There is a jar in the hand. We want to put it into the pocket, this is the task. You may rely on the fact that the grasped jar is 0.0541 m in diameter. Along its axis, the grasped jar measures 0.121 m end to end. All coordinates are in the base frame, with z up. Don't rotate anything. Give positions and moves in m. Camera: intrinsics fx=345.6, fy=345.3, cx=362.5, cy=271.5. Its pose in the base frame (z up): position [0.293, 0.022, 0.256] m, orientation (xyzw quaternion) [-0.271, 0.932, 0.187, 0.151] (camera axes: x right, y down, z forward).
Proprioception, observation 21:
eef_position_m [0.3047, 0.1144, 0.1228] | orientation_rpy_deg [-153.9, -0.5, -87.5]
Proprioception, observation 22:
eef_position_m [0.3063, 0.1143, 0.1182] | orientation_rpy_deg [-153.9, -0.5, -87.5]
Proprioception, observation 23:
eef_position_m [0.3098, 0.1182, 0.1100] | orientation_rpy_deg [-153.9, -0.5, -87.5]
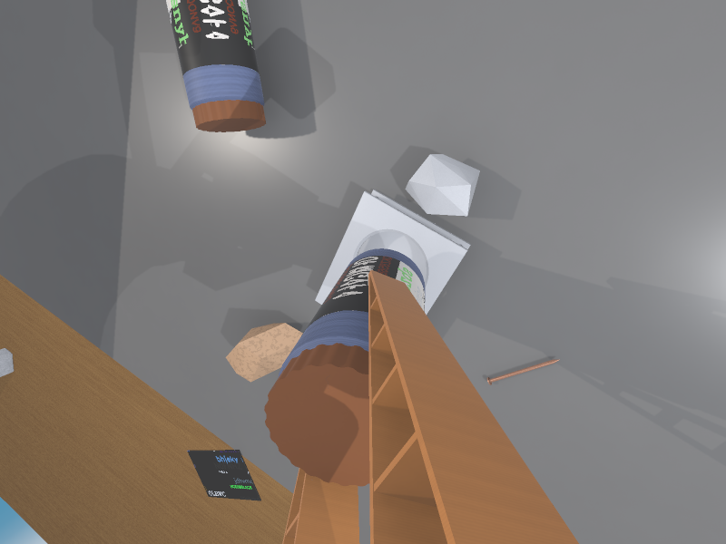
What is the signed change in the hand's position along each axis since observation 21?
[0.0051, 0.0038, -0.0128]

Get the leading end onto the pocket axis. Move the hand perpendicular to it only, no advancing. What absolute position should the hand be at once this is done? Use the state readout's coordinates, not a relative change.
[0.3171, 0.1185, 0.1100]

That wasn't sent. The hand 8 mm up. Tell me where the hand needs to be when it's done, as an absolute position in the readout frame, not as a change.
[0.3098, 0.1182, 0.1180]
